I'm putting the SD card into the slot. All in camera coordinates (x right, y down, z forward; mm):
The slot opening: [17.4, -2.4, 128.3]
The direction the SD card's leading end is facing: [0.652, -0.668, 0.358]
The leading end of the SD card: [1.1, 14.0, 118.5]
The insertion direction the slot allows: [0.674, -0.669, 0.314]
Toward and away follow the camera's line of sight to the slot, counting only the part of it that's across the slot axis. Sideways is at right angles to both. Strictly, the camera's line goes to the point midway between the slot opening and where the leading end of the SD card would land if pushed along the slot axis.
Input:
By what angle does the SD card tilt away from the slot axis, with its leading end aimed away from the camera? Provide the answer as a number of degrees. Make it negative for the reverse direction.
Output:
3

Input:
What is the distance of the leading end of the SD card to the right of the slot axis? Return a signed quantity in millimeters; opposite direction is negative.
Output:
0.3

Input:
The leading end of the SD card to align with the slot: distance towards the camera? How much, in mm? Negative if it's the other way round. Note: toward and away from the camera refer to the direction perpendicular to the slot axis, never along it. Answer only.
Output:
-2.0

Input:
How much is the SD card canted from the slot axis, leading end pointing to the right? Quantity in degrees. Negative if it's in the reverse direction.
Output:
-1
